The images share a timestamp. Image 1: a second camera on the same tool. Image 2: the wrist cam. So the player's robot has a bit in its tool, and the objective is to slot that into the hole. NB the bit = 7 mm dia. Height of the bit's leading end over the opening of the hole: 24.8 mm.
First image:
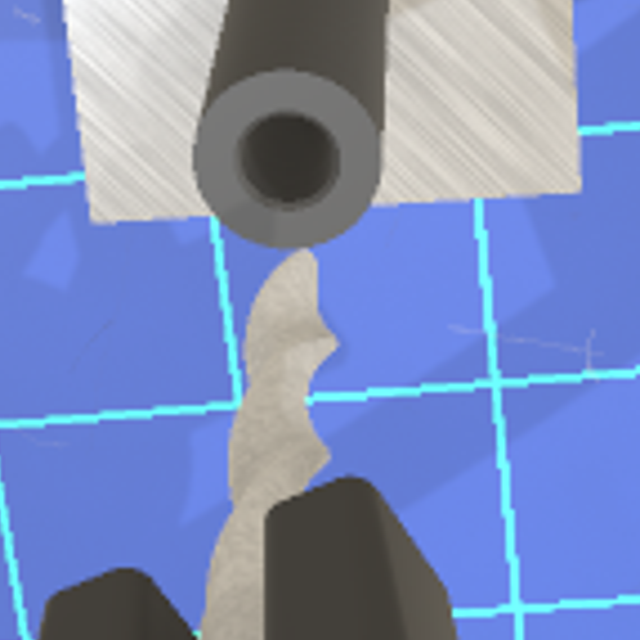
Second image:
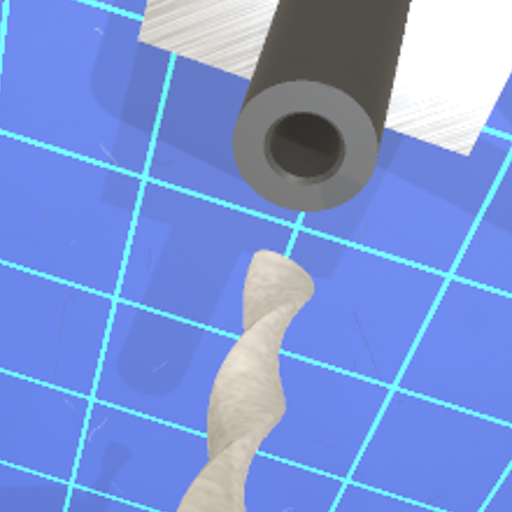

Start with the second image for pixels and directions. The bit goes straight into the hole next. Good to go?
Not yet. Move the bit 1 mm left and 2 mm farther from the camera. Then push it straight in.
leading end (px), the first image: [297, 289]
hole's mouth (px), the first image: [287, 161]
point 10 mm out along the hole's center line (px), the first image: [281, 204]
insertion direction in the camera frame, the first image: [0.04, -0.35, 0.94]
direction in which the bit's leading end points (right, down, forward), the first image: [0.04, -0.35, 0.94]
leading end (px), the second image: [283, 270]
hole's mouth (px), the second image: [304, 148]
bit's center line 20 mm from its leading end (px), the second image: [247, 403]
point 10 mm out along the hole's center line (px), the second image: [290, 198]
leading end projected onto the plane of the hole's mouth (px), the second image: [319, 138]
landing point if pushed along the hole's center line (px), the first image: [310, 172]
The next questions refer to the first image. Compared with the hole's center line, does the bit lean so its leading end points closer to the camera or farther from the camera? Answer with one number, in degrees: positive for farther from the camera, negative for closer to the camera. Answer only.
0
